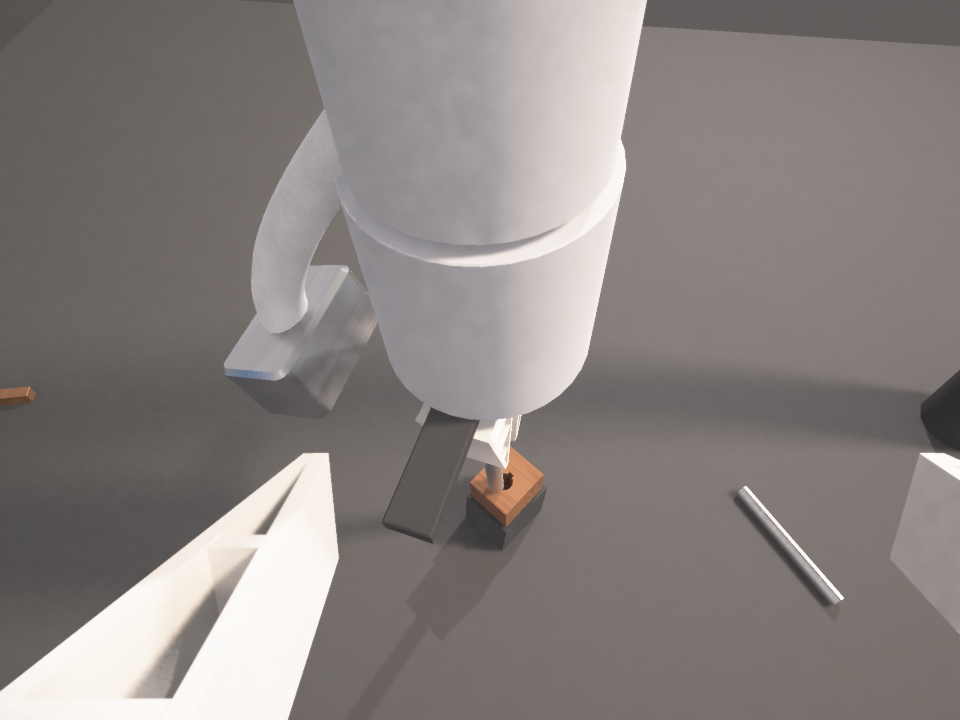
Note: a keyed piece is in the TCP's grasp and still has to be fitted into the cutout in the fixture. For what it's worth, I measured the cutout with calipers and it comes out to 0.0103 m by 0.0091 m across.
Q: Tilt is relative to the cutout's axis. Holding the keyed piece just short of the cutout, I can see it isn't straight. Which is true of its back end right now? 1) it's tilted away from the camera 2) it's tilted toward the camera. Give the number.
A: 2

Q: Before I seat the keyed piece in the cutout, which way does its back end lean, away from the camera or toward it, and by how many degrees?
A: Toward the camera, by 5 degrees.

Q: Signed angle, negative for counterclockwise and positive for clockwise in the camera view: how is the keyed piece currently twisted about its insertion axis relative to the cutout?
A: -24°

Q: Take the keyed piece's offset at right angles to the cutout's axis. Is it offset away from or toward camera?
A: Toward

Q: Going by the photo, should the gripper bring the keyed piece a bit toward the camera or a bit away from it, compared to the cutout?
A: A bit away from the camera, 3 mm.

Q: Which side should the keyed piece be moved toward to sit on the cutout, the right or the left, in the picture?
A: right
